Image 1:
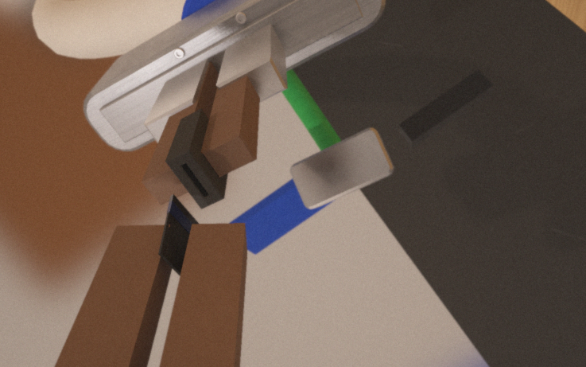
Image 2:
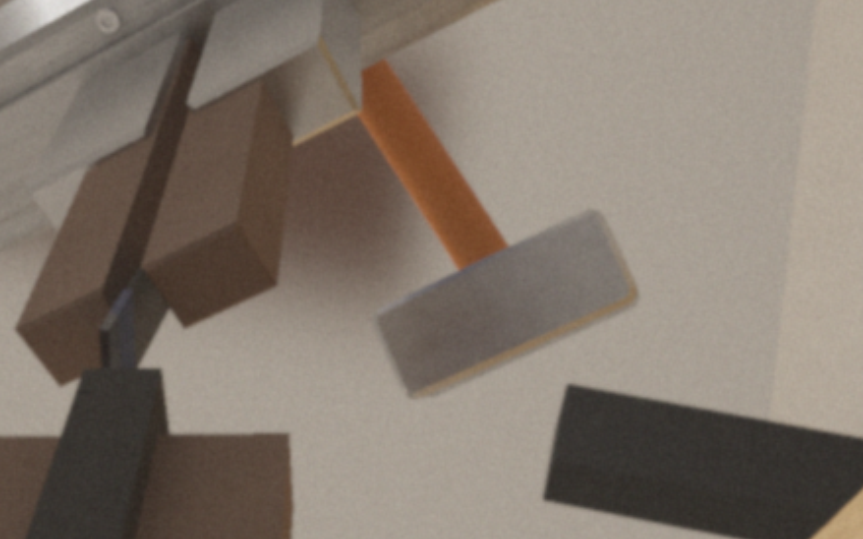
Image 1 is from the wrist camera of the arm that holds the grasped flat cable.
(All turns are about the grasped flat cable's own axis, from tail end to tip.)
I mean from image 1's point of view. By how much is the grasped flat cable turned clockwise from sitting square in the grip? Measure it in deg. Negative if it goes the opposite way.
-31

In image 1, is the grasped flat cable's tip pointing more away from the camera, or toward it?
Away
